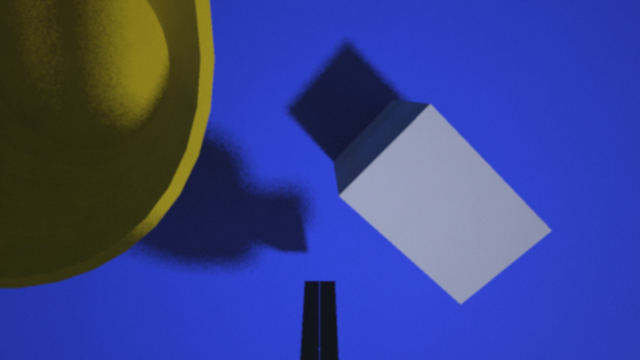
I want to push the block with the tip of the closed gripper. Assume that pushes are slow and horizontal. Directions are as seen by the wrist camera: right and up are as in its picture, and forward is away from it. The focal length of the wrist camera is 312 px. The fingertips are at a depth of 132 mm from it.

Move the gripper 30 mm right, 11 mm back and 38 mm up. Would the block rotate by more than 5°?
Yes

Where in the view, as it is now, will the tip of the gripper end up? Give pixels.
[396, 205]

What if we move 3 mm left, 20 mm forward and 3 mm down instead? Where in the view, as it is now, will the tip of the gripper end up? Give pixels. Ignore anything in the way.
[314, 285]
